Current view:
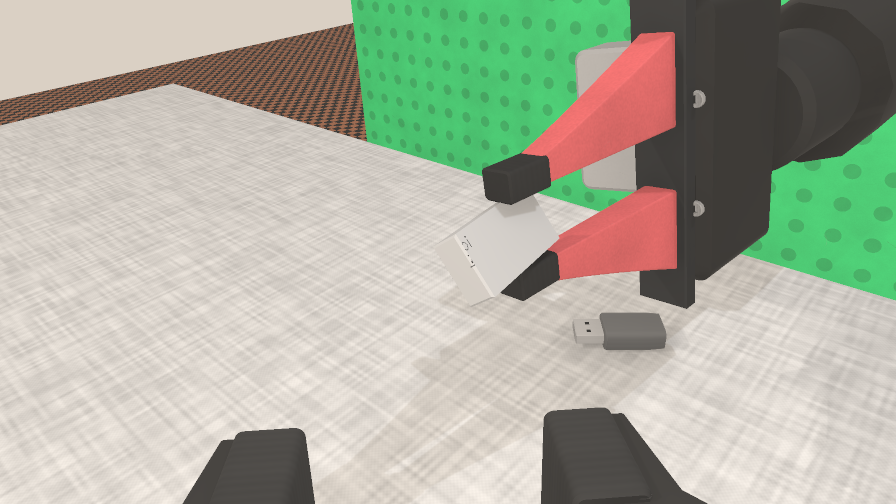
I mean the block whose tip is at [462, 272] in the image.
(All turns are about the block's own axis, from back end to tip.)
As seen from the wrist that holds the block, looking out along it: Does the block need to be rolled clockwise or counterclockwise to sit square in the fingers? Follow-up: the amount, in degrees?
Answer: 29 deg counterclockwise
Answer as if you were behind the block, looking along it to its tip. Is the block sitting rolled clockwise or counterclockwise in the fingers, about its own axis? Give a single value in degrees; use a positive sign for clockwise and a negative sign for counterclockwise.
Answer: 29
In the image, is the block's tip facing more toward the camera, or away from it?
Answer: toward
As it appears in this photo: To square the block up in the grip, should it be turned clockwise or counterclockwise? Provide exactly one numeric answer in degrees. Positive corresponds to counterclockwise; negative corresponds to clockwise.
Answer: -29
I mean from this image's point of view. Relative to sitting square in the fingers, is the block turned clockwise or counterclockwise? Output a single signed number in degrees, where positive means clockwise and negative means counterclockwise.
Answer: -29
